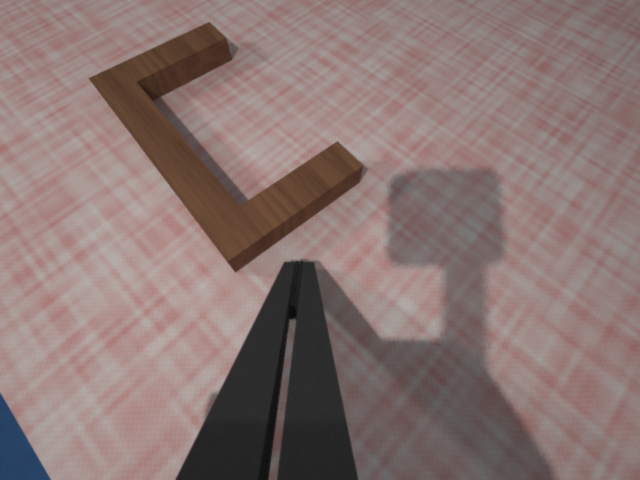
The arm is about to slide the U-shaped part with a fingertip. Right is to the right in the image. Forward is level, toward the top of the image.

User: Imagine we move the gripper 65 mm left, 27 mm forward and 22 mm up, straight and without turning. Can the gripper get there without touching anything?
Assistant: No.
